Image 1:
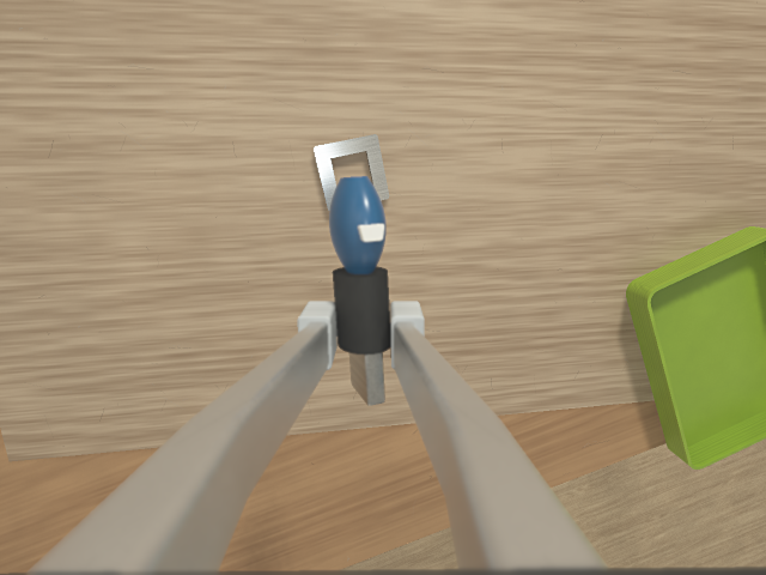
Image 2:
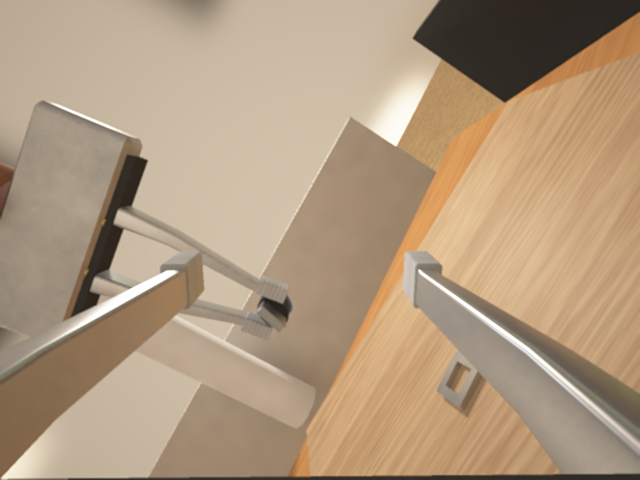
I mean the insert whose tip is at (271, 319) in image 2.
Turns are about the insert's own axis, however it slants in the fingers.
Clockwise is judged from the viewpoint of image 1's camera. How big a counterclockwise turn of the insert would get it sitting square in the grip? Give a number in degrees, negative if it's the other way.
-20
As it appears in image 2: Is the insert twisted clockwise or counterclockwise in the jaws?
Clockwise
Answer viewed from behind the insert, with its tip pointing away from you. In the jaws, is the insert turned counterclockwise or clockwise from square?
Counterclockwise
